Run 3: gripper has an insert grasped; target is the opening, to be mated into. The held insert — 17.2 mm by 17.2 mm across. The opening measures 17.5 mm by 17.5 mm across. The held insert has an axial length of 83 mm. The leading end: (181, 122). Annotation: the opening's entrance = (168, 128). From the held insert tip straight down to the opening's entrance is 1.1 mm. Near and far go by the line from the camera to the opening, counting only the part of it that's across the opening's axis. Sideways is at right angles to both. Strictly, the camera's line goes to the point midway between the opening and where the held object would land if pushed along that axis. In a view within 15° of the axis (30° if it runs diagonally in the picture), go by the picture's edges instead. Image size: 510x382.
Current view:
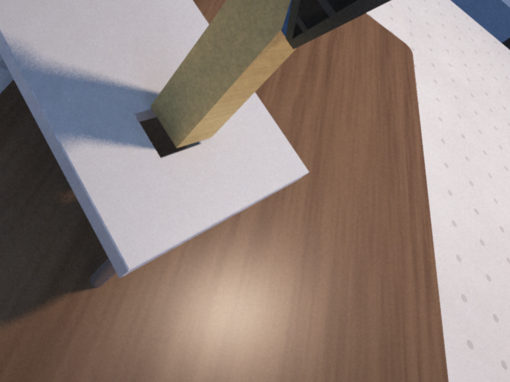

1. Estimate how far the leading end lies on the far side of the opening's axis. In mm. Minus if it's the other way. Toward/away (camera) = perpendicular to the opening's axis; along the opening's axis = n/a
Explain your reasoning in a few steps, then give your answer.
Leading end at (181, 122), opening at (168, 128)
Gap along the axis ≈ 1.1 mm
Pushed straight in, it lands at (180, 124)
Its miss has a component of 10.8 px away from the camera
Scale that way ≈ 2.13 px/mm
Offset = 10.8 / 2.13 = 5.1 mm
Final answer: 5.1

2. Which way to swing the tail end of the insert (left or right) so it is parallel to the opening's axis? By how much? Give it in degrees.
1° left

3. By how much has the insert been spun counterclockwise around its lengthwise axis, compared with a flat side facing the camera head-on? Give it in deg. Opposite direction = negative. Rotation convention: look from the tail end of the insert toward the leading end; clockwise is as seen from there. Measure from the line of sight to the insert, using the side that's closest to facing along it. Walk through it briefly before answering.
Across its leading end, its midline runs from (169, 102) to (194, 142)
Square to the camera, that would run from (162, 106) to (200, 138)
So it's rolled about 26° clockwise
Final answer: -26

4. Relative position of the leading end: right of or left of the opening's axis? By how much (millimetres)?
2.2 mm right

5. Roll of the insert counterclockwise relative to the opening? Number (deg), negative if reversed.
0

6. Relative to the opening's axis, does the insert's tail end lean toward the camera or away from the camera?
Away

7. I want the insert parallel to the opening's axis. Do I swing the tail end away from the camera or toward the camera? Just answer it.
Toward
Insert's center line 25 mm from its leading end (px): (221, 74)
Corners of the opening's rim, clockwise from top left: (134, 113), (175, 102), (200, 143), (160, 157)
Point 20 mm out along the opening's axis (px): (195, 93)
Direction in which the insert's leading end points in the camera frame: [-0.54, 0.53, 0.66]
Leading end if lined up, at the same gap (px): (169, 126)
